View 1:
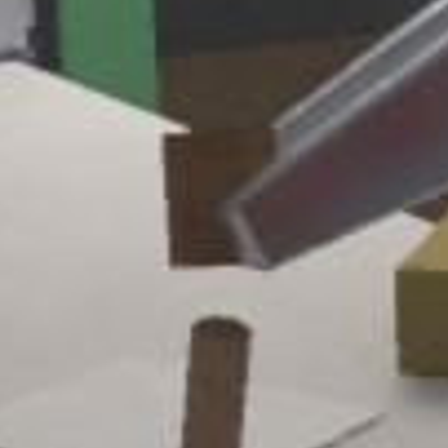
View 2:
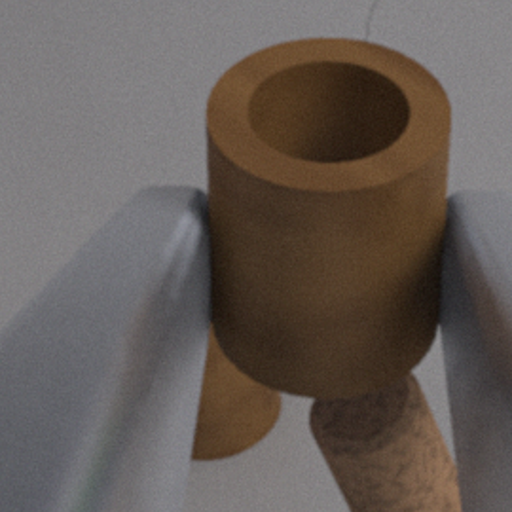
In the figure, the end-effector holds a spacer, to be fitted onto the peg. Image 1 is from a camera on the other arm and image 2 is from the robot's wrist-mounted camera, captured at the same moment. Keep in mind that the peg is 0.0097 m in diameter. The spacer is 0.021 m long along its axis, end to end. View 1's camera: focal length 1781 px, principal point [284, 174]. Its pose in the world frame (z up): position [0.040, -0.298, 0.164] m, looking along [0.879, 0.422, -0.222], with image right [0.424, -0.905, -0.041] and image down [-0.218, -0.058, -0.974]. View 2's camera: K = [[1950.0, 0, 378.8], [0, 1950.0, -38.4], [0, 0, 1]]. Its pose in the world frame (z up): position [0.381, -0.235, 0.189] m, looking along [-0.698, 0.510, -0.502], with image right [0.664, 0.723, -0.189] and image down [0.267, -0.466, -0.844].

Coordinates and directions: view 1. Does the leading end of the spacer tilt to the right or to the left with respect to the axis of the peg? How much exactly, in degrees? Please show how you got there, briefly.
Leading end at [226, 263]
20 mm back along its center line: [218, 135]
If it were straight, that would be at [238, 140]
The difference has a component of 20.3 px to the left
At about 6.46 px/mm, that's 20.3 / 6.46 = 3.1 mm
Its back end leans asin(3.1 / 20) = 9° that way, so its leading end points to the right
=> Right, 9°
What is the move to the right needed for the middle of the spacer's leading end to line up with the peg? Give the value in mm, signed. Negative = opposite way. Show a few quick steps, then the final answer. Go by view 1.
Leading end at [226, 263], peg at [222, 325]
Gap along the axis ≈ 10.3 mm
Pushed straight on, it lands at [221, 324]
Its miss has a component of 0.7 px to the left
Scale that way ≈ 6.33 px/mm
Offset = 0.7 / 6.33 = 0.1 mm
=> 0.1
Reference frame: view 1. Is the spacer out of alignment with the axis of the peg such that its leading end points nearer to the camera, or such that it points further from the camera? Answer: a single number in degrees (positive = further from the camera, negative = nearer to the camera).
-16
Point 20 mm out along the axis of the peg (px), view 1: [233, 204]
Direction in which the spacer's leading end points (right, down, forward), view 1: [0.07, 1.00, 0.00]
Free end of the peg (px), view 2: [362, 400]
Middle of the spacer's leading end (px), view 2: [325, 316]
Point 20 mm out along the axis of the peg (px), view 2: [284, 233]
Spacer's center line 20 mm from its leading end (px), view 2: [328, 118]
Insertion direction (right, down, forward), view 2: [0.29, 0.76, 0.58]
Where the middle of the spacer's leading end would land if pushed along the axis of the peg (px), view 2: [364, 399]
